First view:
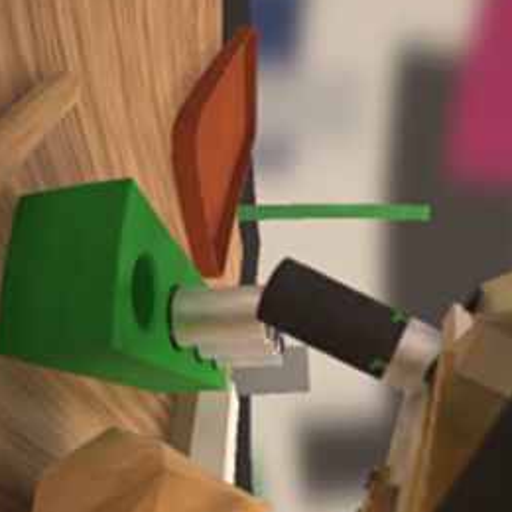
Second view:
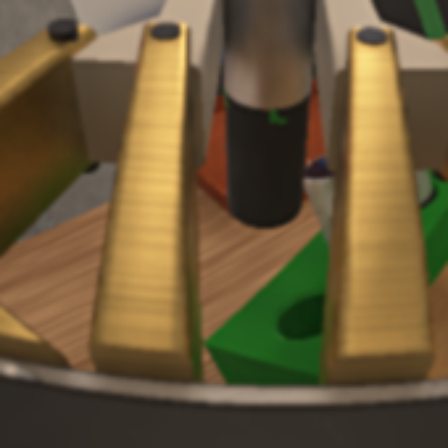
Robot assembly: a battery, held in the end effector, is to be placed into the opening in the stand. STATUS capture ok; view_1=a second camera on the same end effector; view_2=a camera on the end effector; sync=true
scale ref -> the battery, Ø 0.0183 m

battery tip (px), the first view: (272, 288)
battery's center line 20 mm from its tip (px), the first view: (340, 321)
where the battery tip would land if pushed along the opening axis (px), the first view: (147, 295)

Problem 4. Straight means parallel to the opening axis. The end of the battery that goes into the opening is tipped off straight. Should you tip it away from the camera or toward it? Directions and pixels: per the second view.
toward
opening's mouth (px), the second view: (309, 312)
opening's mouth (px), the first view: (146, 293)
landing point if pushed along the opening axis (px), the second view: (312, 310)
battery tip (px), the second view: (265, 203)

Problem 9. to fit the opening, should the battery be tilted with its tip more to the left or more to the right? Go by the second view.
right
